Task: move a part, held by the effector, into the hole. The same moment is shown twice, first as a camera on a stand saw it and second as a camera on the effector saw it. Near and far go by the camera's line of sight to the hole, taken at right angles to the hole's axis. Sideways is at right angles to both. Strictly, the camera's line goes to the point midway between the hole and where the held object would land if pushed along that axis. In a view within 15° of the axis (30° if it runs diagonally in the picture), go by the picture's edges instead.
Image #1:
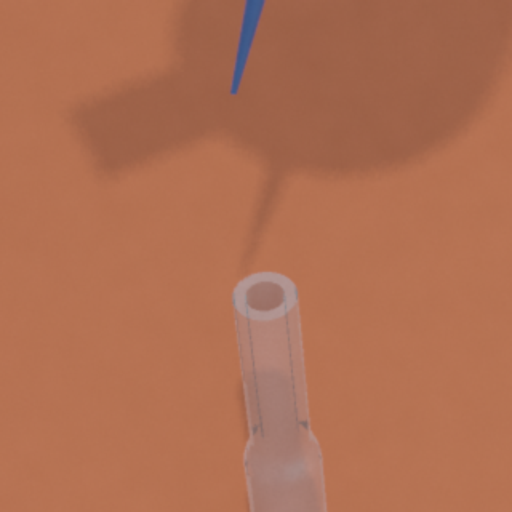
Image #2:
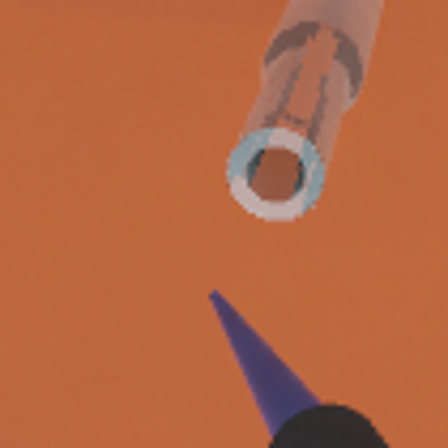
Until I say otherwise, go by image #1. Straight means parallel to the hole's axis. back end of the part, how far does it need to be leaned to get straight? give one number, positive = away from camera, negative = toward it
-11°

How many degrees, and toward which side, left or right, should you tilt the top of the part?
17 degrees, left

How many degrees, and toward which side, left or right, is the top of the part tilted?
17 degrees, right

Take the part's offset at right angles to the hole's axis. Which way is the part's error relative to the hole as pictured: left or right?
Left

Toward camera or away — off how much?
3.7 mm away from the camera.

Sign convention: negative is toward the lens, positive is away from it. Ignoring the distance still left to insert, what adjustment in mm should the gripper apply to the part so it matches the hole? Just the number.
-3.7
